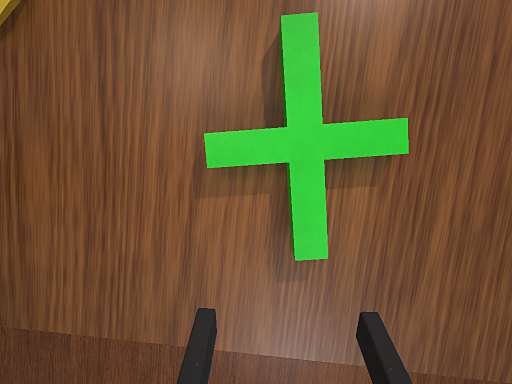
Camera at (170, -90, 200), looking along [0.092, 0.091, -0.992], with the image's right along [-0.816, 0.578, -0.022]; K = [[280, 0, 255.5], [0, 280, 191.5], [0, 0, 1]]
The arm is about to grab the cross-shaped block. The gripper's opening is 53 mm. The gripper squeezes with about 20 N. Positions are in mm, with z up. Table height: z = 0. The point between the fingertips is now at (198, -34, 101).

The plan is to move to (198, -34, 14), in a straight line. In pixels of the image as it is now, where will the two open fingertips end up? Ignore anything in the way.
(237, 246) and (314, 248)

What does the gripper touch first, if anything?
The cross-shaped block

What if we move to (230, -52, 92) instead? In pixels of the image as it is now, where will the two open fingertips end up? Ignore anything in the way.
(133, 314) and (260, 317)

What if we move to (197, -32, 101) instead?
(222, 322) and (362, 326)

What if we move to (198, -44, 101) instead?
(200, 300) and (342, 303)

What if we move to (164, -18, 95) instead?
(312, 297) and (447, 299)

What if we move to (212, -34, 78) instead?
(201, 306) and (315, 309)

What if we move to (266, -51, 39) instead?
(128, 299) and (214, 301)

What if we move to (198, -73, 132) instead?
(109, 274) and (315, 278)
